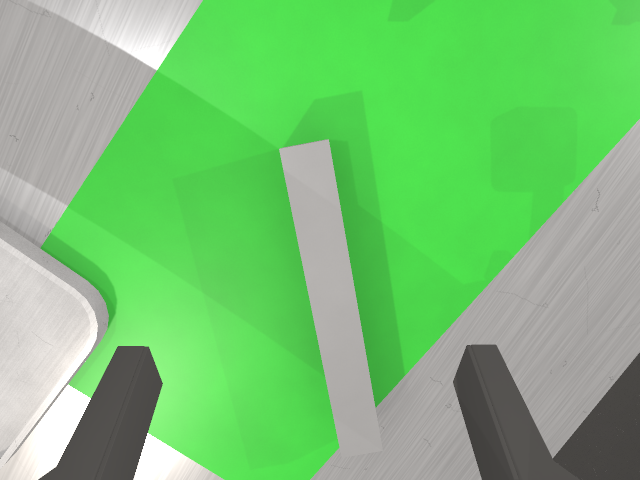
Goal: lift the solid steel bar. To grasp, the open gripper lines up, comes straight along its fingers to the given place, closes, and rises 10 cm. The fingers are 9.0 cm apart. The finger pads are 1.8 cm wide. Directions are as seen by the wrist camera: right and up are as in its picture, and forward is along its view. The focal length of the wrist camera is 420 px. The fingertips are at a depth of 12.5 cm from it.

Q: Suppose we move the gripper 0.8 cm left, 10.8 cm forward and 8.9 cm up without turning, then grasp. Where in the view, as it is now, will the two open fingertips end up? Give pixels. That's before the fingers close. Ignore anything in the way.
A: (217, 145) and (380, 147)

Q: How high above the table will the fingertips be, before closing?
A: 1.6 cm

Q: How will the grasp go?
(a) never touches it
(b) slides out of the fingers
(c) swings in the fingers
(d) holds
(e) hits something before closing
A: c

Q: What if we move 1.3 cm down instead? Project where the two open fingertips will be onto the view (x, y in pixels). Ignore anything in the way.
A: (156, 410) and (459, 408)

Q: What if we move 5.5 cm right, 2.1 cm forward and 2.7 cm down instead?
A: (339, 426) and (596, 423)

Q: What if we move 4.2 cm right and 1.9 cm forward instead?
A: (301, 348) and (562, 347)

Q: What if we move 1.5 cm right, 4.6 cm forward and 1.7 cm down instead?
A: (238, 373) and (458, 372)

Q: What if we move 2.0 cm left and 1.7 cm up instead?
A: (88, 306) and (391, 305)

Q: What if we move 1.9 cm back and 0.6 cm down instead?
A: (127, 410) and (483, 407)

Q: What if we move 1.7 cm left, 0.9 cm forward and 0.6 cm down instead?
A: (114, 373) and (397, 372)
